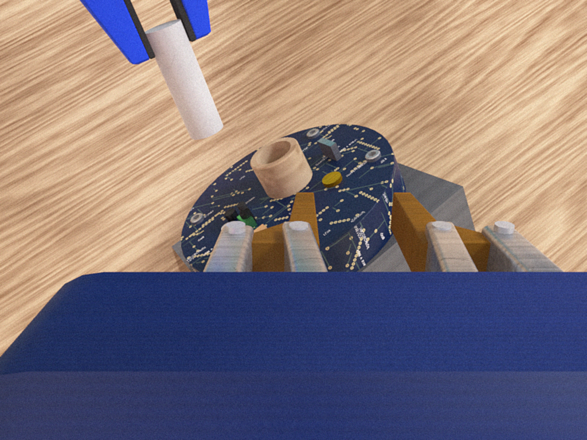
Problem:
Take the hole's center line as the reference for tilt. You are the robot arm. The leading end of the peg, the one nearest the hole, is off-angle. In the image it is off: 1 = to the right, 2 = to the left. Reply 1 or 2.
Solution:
2
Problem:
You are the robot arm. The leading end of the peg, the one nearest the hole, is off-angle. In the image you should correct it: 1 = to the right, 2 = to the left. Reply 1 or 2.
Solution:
1
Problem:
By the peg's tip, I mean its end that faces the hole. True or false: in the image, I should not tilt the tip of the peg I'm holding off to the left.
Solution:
True
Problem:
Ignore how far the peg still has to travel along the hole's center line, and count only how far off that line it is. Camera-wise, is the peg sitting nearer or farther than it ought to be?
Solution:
farther
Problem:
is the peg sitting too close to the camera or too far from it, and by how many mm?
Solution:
too far from the camera, 9 mm
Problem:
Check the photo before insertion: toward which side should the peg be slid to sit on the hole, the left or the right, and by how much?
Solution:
The right, 18 mm
